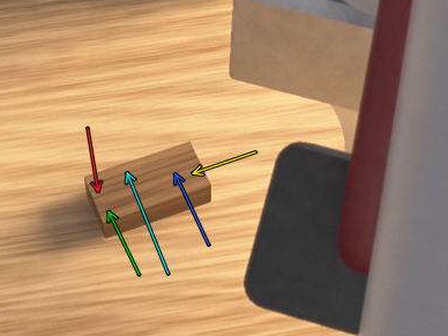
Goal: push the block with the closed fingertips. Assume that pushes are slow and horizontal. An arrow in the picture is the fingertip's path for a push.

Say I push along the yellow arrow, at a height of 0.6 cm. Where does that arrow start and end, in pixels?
From (255, 152) to (193, 173)

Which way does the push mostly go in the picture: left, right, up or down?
left

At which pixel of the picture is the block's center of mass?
(148, 189)

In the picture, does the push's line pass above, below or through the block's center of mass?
Through it

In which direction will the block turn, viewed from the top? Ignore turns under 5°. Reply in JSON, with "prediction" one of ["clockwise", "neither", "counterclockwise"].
{"prediction": "neither"}
